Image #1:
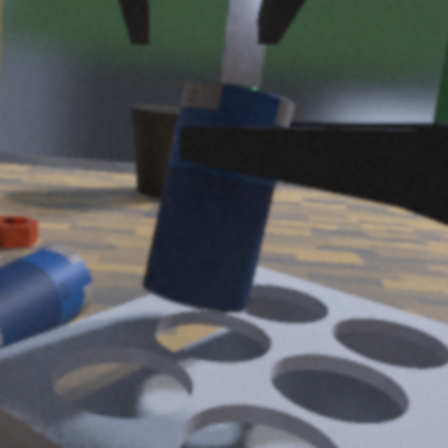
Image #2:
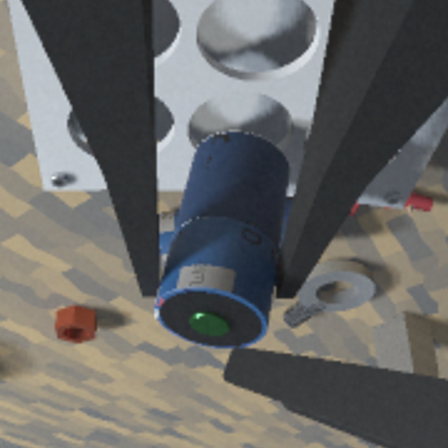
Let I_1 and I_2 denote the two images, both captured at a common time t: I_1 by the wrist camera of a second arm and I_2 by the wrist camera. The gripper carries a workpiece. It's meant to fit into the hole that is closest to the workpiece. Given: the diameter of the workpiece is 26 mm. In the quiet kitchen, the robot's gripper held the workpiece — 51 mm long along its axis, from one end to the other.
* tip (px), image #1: [194, 297]
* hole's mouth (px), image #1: [212, 334]
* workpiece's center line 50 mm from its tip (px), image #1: [239, 93]
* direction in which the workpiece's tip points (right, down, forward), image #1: [-0.21, 0.97, 0.08]
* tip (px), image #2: [241, 165]
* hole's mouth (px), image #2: [240, 130]
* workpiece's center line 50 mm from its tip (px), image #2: [210, 321]
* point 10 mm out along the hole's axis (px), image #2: [243, 156]
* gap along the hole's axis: 8 mm
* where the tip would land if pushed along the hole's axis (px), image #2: [239, 146]
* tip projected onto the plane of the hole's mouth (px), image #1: [190, 327]
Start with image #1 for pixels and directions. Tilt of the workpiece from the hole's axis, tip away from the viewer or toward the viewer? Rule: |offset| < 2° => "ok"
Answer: toward
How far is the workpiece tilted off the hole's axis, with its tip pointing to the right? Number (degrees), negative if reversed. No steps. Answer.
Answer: -6.3
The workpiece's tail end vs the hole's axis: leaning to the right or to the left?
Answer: right
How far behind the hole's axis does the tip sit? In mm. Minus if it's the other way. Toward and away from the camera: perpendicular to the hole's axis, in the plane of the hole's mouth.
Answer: 3
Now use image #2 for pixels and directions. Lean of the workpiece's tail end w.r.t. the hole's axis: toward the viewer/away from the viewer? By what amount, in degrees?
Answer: toward, 2.4°
